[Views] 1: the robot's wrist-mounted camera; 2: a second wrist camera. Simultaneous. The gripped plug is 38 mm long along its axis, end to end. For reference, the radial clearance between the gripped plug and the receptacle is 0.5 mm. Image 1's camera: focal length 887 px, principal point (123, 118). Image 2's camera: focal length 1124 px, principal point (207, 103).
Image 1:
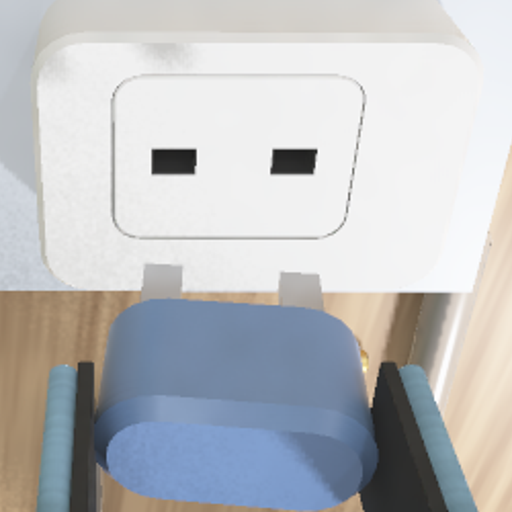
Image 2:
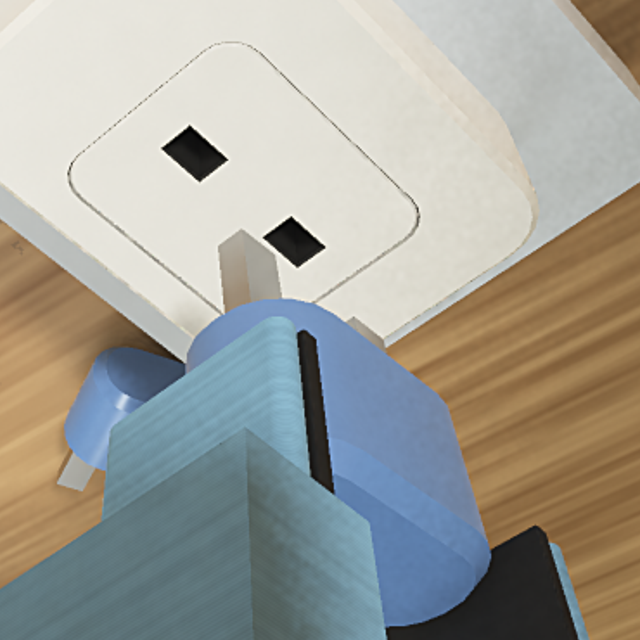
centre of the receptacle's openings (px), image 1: (233, 161)
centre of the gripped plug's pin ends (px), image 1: (230, 276)
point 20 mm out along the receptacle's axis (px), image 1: (246, 228)
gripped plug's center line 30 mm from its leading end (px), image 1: (232, 420)
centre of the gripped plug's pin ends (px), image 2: (303, 291)
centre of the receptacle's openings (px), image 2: (245, 199)
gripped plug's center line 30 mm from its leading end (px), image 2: (339, 490)
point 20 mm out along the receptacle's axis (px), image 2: (250, 286)
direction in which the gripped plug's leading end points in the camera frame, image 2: [-0.06, -0.57, 0.82]
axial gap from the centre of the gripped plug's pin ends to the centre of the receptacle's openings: 24.0 mm
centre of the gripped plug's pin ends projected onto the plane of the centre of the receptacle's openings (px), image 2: (291, 185)
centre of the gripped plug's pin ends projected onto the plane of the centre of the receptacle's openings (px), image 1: (217, 191)
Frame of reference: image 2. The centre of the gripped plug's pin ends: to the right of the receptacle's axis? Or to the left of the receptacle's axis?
right
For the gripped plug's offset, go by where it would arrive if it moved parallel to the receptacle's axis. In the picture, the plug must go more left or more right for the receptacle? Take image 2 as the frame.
More left
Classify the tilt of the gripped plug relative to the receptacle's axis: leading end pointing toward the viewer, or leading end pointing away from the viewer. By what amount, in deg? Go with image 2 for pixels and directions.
toward, 4.7 deg
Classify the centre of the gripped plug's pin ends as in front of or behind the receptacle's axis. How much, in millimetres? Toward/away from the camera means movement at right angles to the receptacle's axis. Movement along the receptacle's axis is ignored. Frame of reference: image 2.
in front, 1.9 mm
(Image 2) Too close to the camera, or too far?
Too close.
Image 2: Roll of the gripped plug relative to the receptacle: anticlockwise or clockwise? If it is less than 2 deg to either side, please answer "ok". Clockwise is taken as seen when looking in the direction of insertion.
ok
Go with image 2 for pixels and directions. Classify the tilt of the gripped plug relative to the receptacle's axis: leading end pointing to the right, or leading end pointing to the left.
left
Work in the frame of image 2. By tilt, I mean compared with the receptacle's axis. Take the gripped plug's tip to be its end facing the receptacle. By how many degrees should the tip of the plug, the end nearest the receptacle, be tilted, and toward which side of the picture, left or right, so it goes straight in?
3.0° to the right
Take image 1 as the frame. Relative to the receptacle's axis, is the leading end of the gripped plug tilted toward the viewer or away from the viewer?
away
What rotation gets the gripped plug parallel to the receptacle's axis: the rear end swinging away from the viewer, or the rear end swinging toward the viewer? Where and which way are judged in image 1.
away
